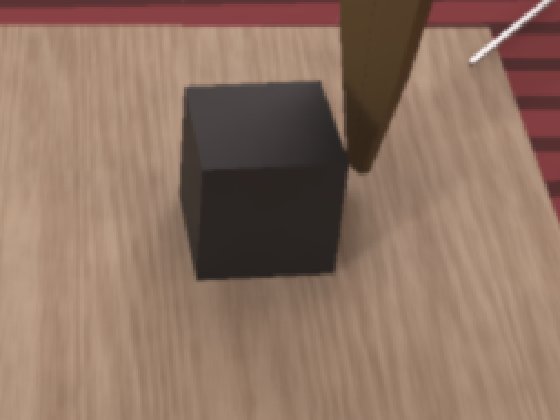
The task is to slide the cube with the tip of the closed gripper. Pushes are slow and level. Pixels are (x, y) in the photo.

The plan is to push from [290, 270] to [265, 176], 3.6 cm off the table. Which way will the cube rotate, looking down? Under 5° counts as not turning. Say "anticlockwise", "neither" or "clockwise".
neither
